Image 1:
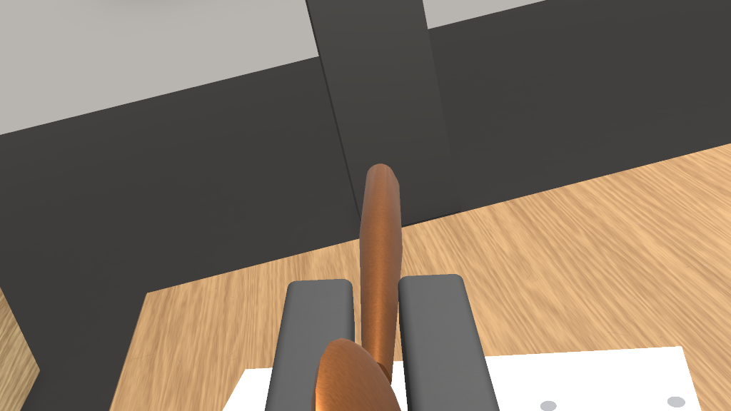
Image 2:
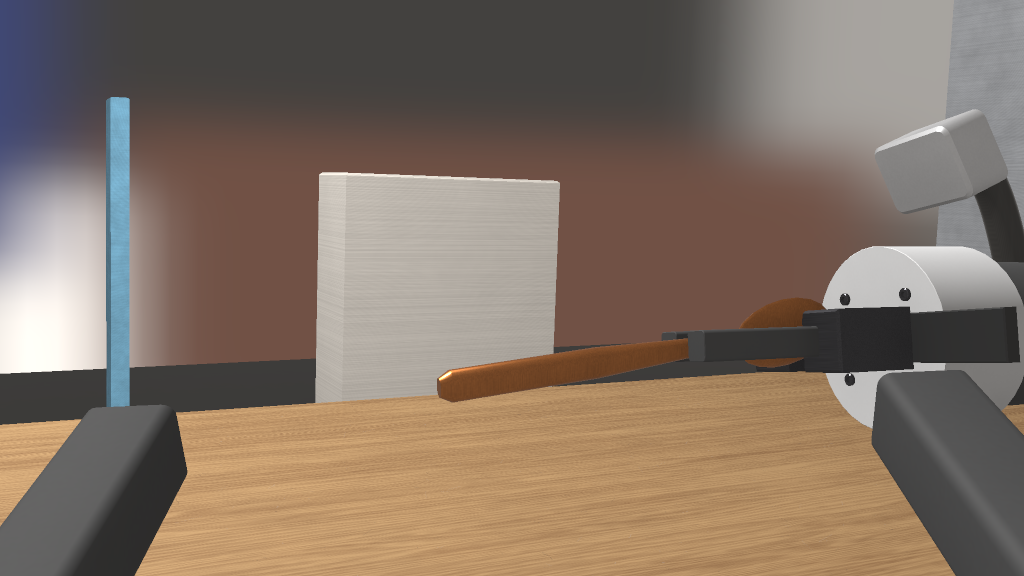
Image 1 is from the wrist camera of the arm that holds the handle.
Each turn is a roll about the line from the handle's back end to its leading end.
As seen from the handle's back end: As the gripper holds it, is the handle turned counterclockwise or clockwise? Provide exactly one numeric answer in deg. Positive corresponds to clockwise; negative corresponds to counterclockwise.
-25

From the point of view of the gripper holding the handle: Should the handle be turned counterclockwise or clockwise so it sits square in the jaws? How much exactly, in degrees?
clockwise, 25 deg
